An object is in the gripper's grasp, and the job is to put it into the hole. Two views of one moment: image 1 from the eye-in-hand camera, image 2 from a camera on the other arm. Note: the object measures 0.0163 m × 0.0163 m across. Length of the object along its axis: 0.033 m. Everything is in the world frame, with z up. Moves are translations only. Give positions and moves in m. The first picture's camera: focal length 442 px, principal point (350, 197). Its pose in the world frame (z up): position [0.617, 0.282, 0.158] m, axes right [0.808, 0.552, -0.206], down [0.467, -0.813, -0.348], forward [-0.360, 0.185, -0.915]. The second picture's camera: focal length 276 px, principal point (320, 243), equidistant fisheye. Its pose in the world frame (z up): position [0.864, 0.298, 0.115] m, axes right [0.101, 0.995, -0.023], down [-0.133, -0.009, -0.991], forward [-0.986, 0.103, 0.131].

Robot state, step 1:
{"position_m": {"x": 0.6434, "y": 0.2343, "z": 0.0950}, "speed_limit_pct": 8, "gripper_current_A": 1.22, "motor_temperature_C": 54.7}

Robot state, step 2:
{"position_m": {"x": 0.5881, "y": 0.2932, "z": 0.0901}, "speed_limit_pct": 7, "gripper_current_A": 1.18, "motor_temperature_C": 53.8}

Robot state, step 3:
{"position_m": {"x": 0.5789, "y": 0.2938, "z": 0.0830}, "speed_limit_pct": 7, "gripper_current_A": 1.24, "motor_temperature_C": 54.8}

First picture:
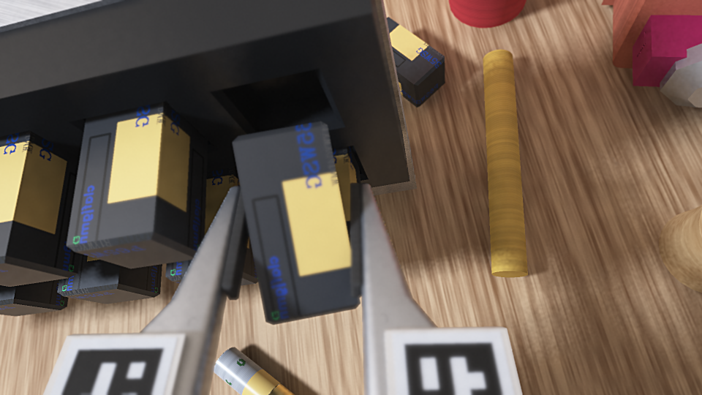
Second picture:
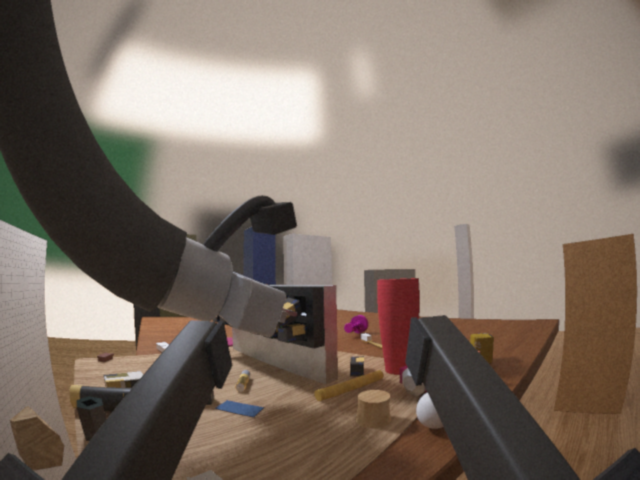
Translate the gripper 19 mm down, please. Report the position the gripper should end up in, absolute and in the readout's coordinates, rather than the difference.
{"x": 0.5789, "y": 0.2938, "z": 0.0640}
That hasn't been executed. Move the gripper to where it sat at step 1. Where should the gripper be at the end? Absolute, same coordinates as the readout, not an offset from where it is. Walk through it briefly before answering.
Now at {"x": 0.5789, "y": 0.2938, "z": 0.0830}
Move by {"x": 0.0645, "y": -0.0595, "z": 0.0120}
x: 0.5789 + 0.0645 = 0.6434
y: 0.2938 - 0.0595 = 0.2343
z: 0.0830 + 0.0120 = 0.0950
So: {"x": 0.6434, "y": 0.2343, "z": 0.0950}
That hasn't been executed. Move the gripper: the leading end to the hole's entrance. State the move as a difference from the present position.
{"x": -0.0034, "y": 0.0041, "z": -0.0001}
